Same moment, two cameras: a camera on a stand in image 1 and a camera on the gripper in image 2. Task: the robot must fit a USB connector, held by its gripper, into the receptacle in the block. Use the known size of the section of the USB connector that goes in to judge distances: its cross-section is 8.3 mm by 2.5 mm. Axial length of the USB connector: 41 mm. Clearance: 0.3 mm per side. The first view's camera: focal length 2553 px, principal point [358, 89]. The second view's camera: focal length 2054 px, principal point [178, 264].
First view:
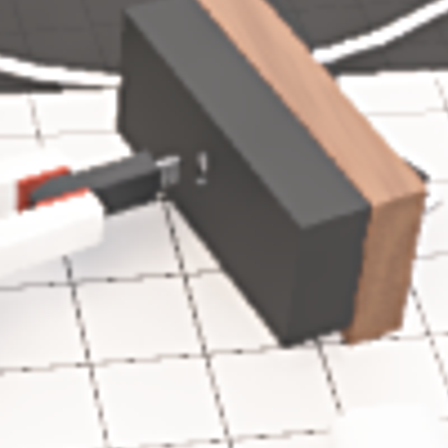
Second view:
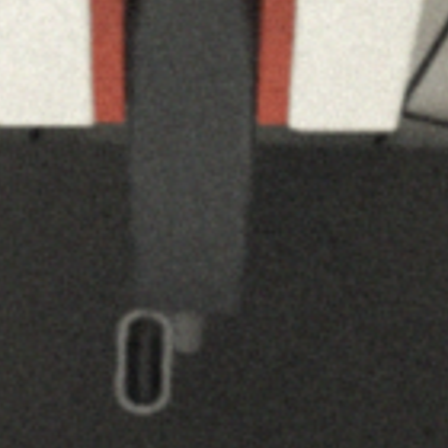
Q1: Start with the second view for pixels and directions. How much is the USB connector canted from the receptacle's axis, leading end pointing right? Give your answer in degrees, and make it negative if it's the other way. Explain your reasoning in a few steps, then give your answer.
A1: Leading end at [188, 310]
30 mm back along its center line: [192, 34]
If it were straight, that would be at [192, 34]
The difference has a component of 0.2 px right
At about 15.29 px/mm, that's 0.2 / 15.29 = 0.0 mm
Its tail end leans asin(0.0 / 30) = 0° that way
Answer: 0
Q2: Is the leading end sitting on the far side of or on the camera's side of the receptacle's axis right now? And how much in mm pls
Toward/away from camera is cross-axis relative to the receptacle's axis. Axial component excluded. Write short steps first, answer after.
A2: The second view: leading end at [188, 310], receptacle at [144, 360]
The first view: leading end at [177, 168], receptacle at [201, 167]
Let g be the gap along the axis, d the offset away from the second view's camera, and s the offset to the right in the second view
s ≈ 3.4 mm
In the second view it looks 3.8 mm out along the axis: 0.58 g + 0.81 d - 0.01 s = 3.8
In the first view it looks 5.7 mm out along the axis: 0.91 g + 0.29 d + 0.29 s = 5.7
Solving: g = 4.8 mm, d = 1.3 mm
Answer: 1.3 mm to the far side
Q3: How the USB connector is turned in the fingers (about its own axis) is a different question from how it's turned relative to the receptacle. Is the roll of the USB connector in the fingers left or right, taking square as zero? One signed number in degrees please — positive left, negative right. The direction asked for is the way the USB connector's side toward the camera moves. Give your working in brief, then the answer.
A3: Across its leading end, its midline runs from [171, 310] to [204, 310]
Square in the fingers, that would run from [171, 310] to [204, 310]
So it's rolled about 0°
Answer: 0
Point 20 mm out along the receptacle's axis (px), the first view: [131, 188]
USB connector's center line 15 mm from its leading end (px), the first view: [125, 184]
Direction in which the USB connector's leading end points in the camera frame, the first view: [0.85, -0.24, 0.47]
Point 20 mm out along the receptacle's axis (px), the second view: [142, 196]
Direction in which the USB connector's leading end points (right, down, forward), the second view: [-0.01, 0.62, 0.79]
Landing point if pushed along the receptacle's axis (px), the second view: [187, 346]
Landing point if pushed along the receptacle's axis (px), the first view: [194, 163]
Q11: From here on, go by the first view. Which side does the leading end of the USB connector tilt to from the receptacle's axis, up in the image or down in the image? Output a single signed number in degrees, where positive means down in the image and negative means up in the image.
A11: 0
